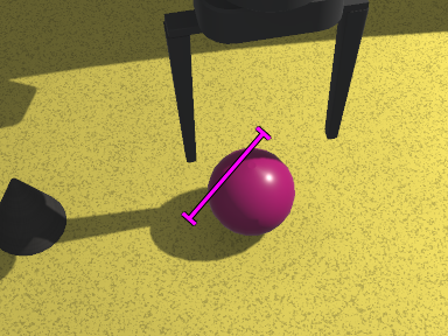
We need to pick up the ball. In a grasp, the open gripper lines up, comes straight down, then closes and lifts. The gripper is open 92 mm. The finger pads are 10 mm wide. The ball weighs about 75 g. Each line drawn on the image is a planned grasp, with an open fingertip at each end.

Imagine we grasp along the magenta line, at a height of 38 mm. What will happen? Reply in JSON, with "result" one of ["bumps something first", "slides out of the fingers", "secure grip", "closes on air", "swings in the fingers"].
{"result": "slides out of the fingers"}
